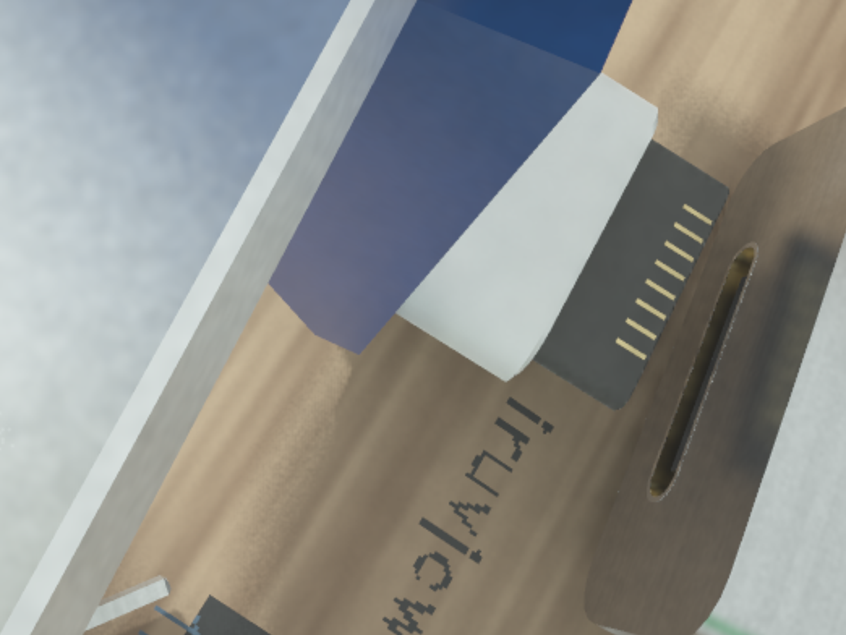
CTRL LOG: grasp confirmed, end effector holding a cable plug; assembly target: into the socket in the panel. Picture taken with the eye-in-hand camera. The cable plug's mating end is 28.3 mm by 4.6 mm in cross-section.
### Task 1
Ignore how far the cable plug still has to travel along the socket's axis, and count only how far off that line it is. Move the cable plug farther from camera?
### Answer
No

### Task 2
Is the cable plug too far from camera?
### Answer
Yes

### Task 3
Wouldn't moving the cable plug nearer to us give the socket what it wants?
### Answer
Yes

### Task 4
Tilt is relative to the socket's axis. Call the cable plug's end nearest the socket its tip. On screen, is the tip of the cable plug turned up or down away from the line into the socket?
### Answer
down

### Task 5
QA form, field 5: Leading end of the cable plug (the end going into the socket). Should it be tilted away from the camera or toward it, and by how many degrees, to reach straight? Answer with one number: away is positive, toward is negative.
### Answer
5°

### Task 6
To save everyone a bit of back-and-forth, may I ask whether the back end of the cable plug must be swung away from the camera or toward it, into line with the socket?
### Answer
Toward

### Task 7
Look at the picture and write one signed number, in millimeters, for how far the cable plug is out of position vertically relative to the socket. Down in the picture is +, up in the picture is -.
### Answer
-5.2 mm

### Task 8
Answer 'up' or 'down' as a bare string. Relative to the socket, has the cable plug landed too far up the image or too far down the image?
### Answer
up

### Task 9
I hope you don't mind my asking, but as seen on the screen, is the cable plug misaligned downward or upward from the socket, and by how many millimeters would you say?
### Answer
Upward, 5.2 mm
